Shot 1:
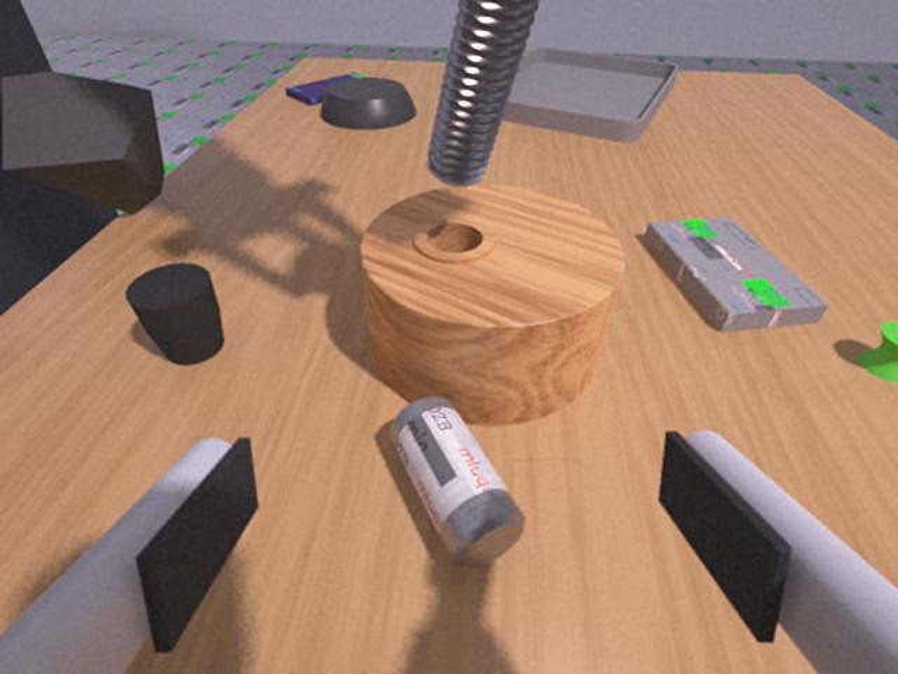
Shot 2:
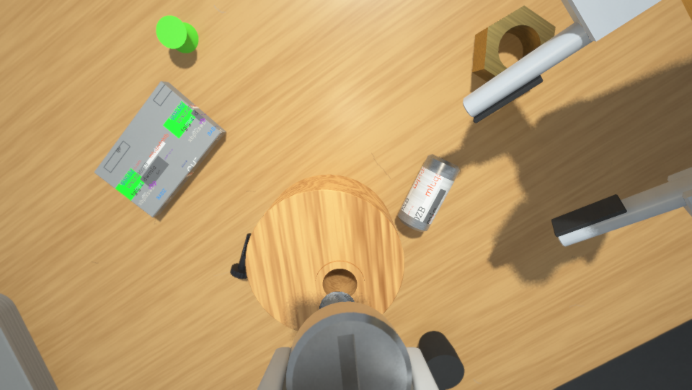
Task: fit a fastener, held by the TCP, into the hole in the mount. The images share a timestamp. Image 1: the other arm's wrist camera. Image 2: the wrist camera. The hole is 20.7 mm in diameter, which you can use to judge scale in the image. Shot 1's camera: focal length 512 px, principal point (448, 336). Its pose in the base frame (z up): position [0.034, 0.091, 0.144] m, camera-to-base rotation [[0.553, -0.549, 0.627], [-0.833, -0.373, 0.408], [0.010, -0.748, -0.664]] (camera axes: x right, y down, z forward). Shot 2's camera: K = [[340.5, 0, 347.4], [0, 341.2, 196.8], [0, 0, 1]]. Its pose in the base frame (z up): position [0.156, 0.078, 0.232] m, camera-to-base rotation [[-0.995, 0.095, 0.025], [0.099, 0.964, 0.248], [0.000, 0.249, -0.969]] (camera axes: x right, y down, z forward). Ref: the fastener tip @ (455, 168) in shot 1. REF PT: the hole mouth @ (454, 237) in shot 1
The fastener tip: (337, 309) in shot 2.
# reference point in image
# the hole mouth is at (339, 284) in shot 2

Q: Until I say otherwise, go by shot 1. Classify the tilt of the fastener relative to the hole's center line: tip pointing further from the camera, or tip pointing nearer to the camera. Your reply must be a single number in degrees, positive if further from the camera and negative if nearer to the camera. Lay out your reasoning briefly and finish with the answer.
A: If it were straight, the fastener would be seen about 67° from end-on
It's seen about 52° from end-on
Its tail end leans 67 - 52 = 15° nearer to the camera, so its tip points further from the camera
=> 15
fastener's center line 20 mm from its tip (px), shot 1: (469, 113)
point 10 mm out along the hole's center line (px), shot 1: (455, 212)
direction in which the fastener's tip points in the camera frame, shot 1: [-0.20, 0.54, 0.82]
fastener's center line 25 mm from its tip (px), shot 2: (340, 324)
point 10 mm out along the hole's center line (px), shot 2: (339, 293)
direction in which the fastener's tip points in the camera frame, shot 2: [-0.08, 0.07, 0.99]
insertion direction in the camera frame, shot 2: [0.00, -0.25, 0.97]
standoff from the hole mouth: 25.4 mm
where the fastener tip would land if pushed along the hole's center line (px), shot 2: (338, 285)
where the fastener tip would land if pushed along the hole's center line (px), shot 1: (453, 236)
